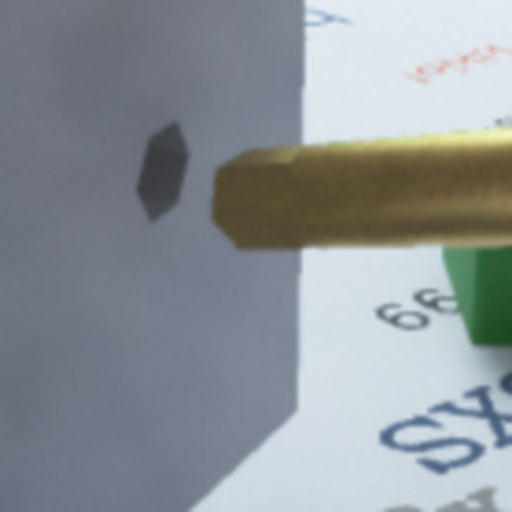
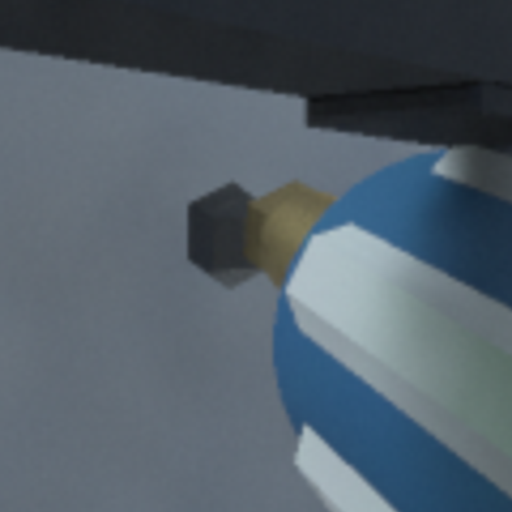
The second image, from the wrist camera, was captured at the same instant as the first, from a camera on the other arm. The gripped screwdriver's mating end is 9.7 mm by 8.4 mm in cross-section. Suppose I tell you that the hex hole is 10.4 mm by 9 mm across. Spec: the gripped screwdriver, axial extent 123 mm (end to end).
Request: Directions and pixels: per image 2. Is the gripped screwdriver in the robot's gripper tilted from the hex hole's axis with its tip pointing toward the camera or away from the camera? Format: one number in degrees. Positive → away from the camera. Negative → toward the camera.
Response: +19
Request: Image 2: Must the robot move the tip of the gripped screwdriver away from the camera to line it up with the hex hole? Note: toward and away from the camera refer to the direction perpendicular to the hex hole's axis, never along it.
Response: no
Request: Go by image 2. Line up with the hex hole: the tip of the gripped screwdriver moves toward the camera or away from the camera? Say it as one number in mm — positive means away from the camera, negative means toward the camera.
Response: -1
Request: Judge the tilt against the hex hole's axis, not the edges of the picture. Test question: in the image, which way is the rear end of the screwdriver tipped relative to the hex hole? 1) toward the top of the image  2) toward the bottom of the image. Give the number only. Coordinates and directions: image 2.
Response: 2
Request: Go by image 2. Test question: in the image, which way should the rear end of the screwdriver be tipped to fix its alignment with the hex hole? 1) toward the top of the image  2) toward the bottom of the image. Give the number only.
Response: 1
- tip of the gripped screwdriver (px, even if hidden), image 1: [239, 200]
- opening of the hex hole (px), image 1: [163, 171]
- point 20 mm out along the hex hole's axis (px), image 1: [352, 208]
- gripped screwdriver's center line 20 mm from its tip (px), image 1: [407, 191]
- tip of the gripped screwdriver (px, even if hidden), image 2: [290, 231]
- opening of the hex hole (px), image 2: [231, 235]
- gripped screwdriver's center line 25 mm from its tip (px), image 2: [355, 272]
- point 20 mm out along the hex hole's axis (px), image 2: [344, 223]
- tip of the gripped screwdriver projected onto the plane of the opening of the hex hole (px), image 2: [244, 236]
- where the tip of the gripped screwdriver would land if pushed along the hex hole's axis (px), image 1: [164, 185]
